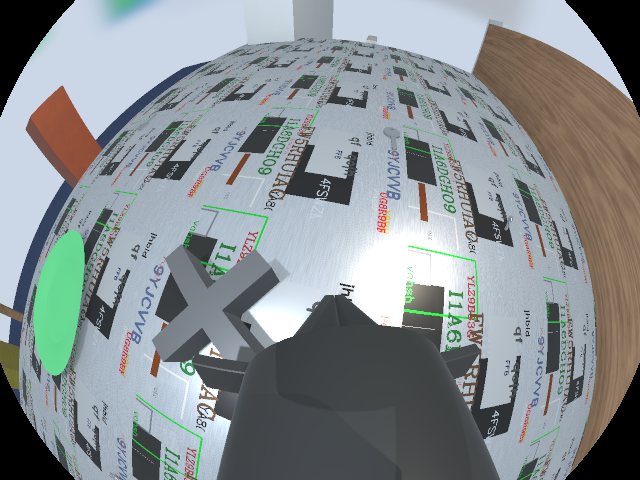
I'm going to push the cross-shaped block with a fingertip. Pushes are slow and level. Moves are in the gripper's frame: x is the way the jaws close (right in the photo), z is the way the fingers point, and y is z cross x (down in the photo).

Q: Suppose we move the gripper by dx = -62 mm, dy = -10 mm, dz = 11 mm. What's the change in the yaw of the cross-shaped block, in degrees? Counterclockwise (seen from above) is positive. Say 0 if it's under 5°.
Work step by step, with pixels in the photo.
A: The push goes from [334, 297] to [241, 273].
In the photo, it goes mostly left.
The center of mass is at [215, 312].
The push's line passes above the center of mass.
Pushing left, above the center of mass, turns it counterclockwise.
Answer: 16

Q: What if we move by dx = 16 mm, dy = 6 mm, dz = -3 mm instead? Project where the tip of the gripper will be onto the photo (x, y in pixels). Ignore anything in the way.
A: [359, 307]

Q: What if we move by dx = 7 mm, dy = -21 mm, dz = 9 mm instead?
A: [345, 260]
